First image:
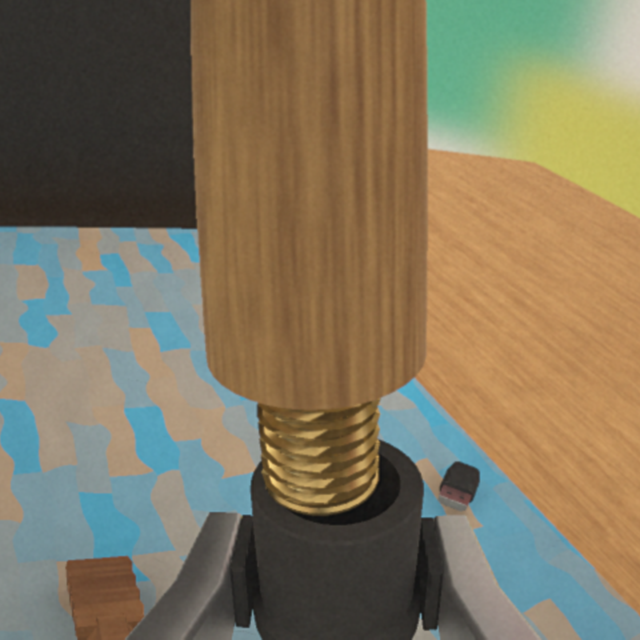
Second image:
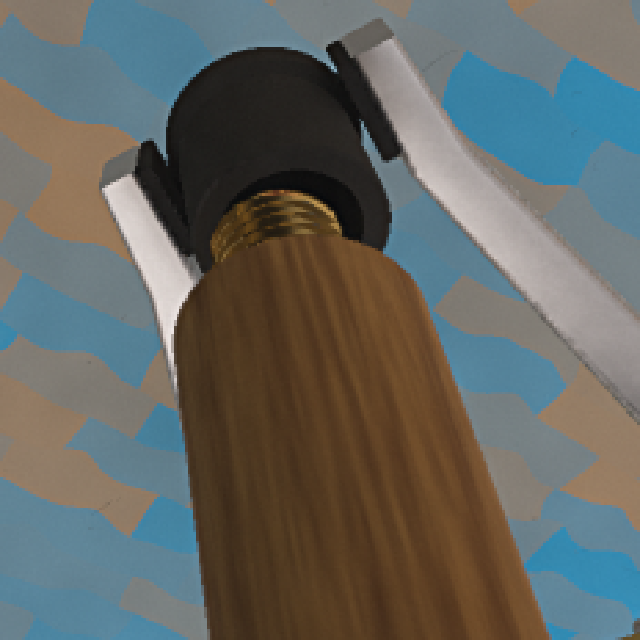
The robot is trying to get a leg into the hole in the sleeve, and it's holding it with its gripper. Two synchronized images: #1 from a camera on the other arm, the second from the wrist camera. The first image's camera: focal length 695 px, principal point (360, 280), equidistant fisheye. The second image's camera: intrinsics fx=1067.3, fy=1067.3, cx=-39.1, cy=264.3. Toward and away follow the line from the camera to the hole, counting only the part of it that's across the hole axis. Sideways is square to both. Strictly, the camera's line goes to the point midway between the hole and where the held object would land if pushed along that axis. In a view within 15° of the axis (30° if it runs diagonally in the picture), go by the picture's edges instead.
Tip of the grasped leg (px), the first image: (321, 480)
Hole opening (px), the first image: (337, 481)
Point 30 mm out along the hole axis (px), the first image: (338, 282)
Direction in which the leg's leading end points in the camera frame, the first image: [0.00, 0.92, 0.40]
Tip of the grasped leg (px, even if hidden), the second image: (274, 243)
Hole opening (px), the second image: (290, 232)
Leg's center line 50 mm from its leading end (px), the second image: (347, 545)
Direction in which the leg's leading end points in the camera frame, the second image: [0.12, -0.53, 0.84]
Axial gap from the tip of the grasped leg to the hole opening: 0 mm
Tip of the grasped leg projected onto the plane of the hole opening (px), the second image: (274, 241)
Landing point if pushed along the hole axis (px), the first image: (321, 481)
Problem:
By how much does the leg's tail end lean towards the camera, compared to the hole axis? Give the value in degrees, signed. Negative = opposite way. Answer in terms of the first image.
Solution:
-1
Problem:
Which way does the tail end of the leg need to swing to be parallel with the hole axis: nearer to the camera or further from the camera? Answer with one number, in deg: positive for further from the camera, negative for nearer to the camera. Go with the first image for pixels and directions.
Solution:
-1
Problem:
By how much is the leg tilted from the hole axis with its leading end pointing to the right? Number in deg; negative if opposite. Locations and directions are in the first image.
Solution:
+1
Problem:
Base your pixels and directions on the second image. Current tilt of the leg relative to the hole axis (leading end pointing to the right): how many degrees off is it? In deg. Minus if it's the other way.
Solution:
+1
